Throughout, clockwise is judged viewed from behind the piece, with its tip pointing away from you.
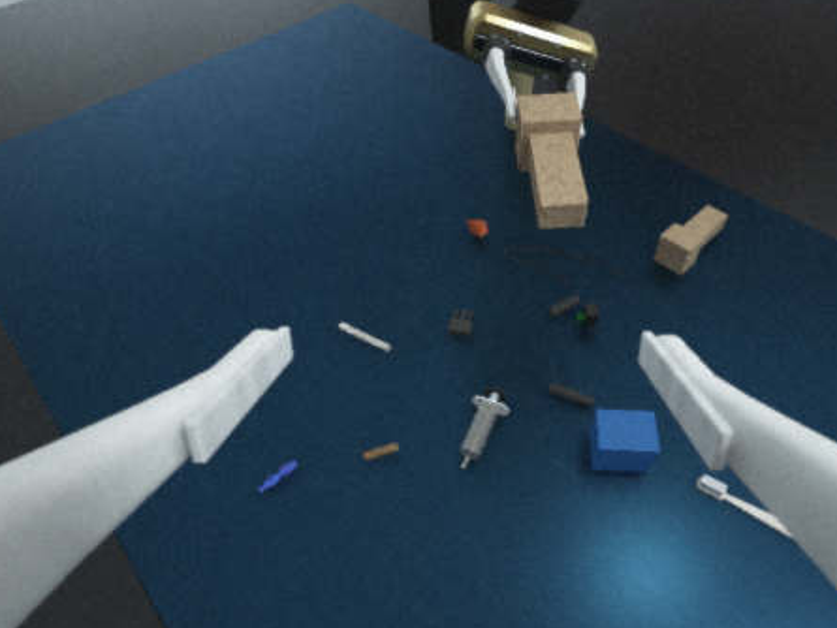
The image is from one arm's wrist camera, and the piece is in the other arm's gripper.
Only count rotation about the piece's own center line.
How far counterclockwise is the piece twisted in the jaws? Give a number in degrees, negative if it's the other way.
-19
